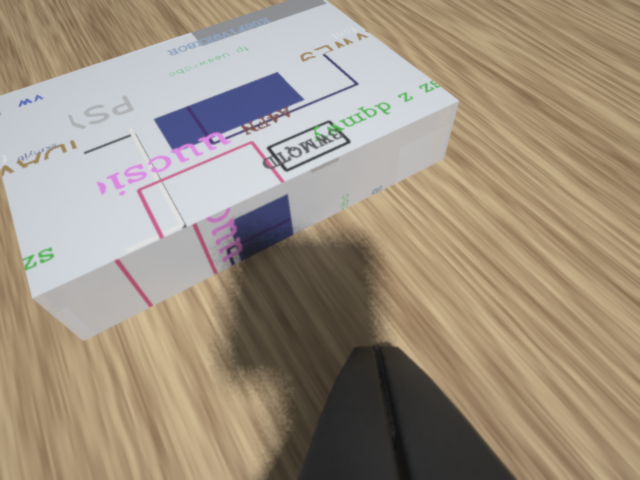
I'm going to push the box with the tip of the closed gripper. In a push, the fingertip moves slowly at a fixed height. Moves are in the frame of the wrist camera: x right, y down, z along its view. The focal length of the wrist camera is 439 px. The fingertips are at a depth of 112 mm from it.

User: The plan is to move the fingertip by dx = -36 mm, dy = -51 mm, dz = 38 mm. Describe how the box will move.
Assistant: It slides along with almost no turn.

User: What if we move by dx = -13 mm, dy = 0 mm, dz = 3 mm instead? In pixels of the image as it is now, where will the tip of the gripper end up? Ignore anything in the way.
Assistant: (324, 349)
